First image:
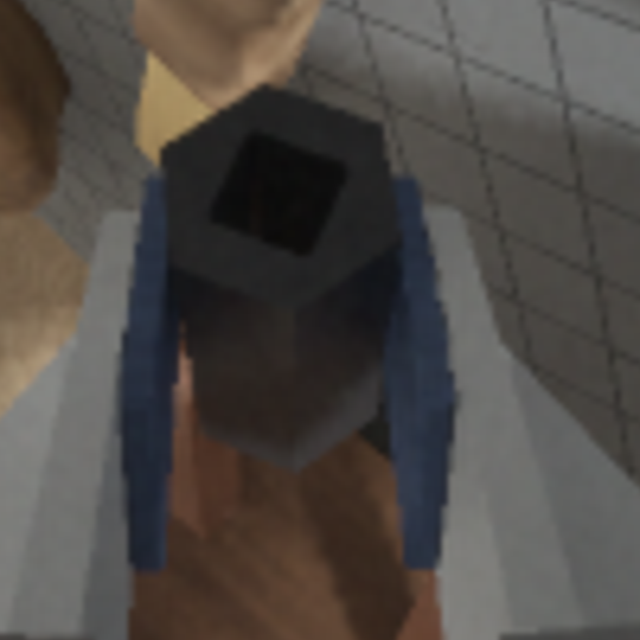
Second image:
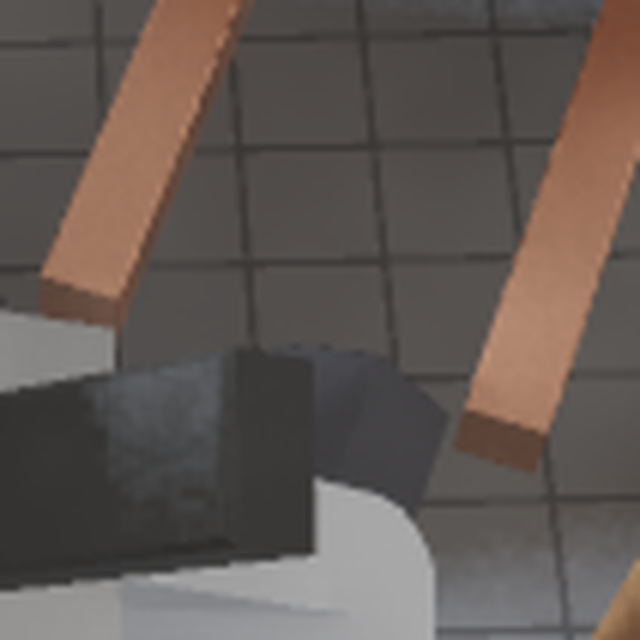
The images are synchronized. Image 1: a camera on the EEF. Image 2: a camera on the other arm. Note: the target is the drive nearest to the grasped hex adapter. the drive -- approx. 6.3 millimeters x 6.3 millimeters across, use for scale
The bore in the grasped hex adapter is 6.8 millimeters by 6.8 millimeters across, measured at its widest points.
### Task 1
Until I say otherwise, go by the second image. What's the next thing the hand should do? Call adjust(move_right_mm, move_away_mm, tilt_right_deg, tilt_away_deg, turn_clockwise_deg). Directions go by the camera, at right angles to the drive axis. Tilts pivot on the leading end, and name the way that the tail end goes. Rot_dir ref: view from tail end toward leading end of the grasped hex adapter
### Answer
adjust(11.3, -0.7, -1, 1, 20)
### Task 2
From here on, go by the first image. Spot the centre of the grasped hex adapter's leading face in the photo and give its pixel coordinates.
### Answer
(283, 381)
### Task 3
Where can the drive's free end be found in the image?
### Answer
(179, 295)
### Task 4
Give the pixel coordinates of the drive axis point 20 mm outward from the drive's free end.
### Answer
(167, 178)
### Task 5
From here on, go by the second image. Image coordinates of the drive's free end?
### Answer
(499, 441)
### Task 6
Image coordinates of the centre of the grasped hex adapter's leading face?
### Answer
(350, 400)
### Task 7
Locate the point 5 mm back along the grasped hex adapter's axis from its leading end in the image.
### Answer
(331, 456)
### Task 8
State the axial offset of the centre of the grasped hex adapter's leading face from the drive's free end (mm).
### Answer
0.3 mm
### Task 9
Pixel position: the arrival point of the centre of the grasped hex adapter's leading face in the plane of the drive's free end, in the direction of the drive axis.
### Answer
(351, 397)
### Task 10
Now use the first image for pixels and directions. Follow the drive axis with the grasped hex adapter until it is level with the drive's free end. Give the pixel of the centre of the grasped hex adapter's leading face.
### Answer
(283, 382)
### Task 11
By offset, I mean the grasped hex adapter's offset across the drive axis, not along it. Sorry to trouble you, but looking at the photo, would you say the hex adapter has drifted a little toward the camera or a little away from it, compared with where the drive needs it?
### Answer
toward
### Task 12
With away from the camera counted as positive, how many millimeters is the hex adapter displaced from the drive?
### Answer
-8.0 mm
